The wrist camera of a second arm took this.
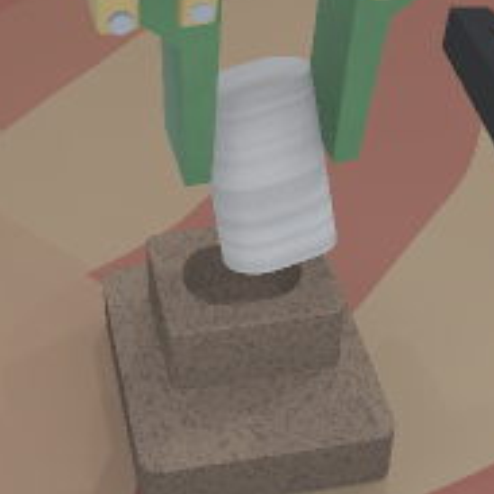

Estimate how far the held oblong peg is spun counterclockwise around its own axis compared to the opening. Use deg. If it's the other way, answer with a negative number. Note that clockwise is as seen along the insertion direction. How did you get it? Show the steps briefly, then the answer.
Across its lower end, its midline runs from (227, 265) to (330, 230)
Matched to the opening, that would run from (223, 259) to (336, 235)
So it's rolled about 13° counterclockwise
So: 13
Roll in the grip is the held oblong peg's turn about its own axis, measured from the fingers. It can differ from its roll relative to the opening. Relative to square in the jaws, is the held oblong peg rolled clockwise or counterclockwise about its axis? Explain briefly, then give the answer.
Across its lower end, its midline runs from (227, 265) to (330, 230)
Square in the fingers, that would run from (224, 261) to (334, 233)
So it's rolled about 9° counterclockwise
So: counterclockwise
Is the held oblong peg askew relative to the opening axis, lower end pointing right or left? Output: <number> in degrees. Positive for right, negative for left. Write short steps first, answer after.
Lower end at (279, 247)
30 mm back along its center line: (259, 123)
If it were straight, that would be at (283, 147)
The difference has a component of 24.7 px left
At about 4.79 px/mm, that's 24.7 / 4.79 = 5.2 mm
Its back end leans asin(5.2 / 30) = 10° that way, so its lower end points right
So: 10
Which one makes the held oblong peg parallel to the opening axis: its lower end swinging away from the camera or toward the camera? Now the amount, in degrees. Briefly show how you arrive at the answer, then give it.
Lower end at (279, 247)
30 mm back along its center line: (259, 123)
If it were straight, that would be at (283, 147)
The difference has a component of 30.0 px away from the camera
At about 3.19 px/mm, that's 30.0 / 3.19 = 9.4 mm
Its back end leans asin(9.4 / 30) = 18° that way, so its lower end points toward the camera
So: away, 18°
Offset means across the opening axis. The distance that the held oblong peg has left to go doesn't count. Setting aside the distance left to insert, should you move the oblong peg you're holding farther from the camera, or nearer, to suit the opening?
Nearer
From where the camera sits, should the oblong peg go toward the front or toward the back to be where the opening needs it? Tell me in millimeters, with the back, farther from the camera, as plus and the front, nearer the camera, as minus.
-2.0 mm
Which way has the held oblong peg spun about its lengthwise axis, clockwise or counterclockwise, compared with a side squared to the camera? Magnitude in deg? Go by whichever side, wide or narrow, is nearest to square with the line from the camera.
counterclockwise, 23°
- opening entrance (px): (241, 271)
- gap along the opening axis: 6.1 mm
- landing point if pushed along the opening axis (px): (279, 266)
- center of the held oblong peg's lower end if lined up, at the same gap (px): (241, 252)
